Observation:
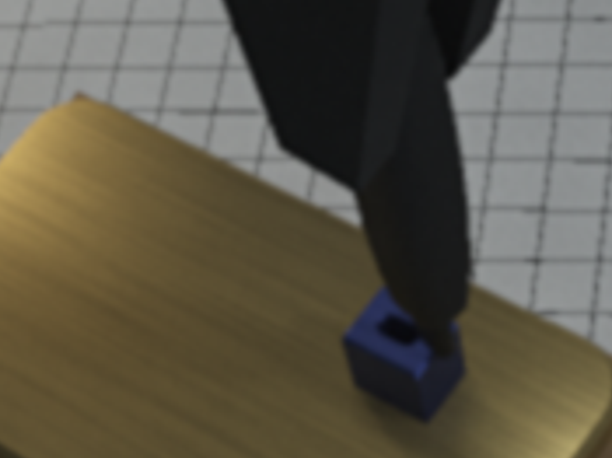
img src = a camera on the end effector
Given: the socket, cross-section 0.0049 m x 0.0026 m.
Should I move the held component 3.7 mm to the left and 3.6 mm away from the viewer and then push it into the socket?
Not yet. Turn the held component 16 deg anticlockwise, as seen from its rear end. Then make that move, and guide it straight in.
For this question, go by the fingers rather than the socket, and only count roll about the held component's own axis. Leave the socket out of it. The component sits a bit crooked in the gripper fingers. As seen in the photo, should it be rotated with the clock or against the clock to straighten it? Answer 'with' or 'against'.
against
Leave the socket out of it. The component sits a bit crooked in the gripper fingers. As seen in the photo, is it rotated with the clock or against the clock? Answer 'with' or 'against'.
with
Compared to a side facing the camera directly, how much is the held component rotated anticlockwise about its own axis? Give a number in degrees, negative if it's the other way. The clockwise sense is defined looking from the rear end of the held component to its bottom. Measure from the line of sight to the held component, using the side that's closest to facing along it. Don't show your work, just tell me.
31
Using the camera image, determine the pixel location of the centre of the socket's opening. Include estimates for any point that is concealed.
(398, 329)
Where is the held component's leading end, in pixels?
(438, 345)
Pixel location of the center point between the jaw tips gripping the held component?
(386, 101)
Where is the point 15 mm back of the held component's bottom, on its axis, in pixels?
(420, 248)
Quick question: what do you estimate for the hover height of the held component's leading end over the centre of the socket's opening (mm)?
0.8
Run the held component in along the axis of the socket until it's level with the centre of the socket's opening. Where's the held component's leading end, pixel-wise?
(439, 349)
